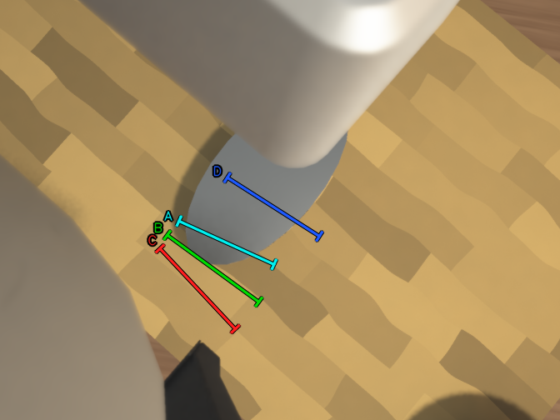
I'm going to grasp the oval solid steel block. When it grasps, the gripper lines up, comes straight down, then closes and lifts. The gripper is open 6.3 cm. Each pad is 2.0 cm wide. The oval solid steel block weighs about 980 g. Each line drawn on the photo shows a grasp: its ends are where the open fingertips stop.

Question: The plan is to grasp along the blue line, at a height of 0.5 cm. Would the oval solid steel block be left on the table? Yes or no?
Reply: Yes
